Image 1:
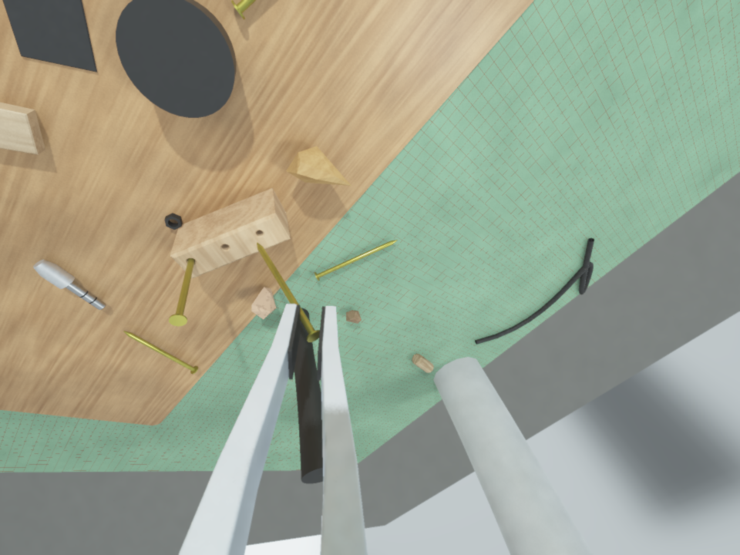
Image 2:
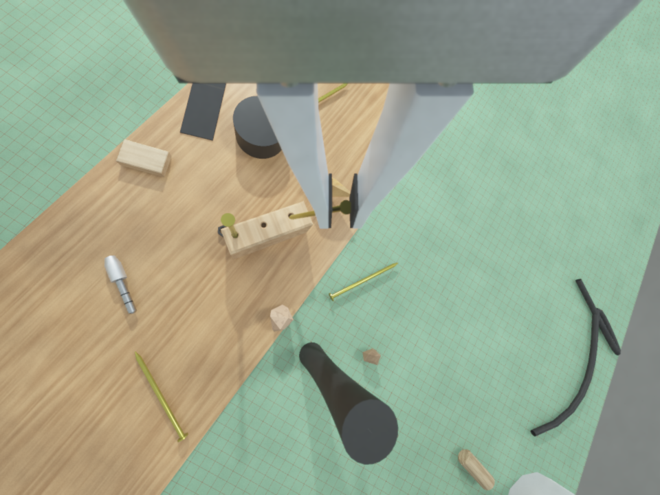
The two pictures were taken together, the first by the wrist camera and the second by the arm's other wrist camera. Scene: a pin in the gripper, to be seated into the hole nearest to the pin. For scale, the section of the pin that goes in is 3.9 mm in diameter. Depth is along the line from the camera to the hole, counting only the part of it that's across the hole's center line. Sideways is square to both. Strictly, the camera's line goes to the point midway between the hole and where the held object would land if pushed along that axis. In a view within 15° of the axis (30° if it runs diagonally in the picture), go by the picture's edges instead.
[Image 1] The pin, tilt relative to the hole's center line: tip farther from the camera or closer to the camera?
Closer

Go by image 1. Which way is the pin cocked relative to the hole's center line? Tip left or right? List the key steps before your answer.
Tip at (256, 242)
50 mm back along its center line: (289, 296)
If it were straight, that would be at (258, 294)
The difference has a component of 31.9 px right
At about 1.87 px/mm, that's 31.9 / 1.87 = 17.1 mm
Its tail end leans asin(17.1 / 50) = 20° that way, so its tip points left
Answer: Left

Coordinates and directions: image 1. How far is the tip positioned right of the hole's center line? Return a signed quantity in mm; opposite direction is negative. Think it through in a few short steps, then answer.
Tip at (256, 242), hole at (259, 233)
Gap along the axis ≈ 4.9 mm
Pushed straight in, it lands at (256, 238)
Its miss has a component of 2.9 px left
Scale that way ≈ 1.6 px/mm
Offset = 2.9 / 1.6 = 1.8 mm
Answer: -1.8

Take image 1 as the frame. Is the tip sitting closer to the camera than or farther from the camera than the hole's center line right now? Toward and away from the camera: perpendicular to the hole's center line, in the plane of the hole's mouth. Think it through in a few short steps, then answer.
Image 1: tip at (256, 242), hole at (259, 233)
Image 2: tip at (289, 217), hole at (290, 215)
Let g be the gap along the axis, d the offset away from image 1's camera, and s the offset to the right in image 1
s ≈ -1.8 mm
In image 1 it looks 5.6 mm out along the axis: 0.54 g + 0.84 d + 0.01 s = 5.6
In image 2 it looks -2.5 mm out along the axis: 0.27 g - 0.92 d + 0.28 s = -2.5
Solving: g = 4.8 mm, d = 3.6 mm
Answer: Farther
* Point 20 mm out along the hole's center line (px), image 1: (260, 251)
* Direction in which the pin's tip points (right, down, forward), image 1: [-0.55, -0.67, 0.50]
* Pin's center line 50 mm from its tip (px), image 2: (319, 212)
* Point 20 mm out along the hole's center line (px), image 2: (293, 209)
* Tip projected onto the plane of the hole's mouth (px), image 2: (288, 219)

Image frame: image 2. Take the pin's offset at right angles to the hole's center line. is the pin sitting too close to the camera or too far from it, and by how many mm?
too close to the camera, 3.9 mm
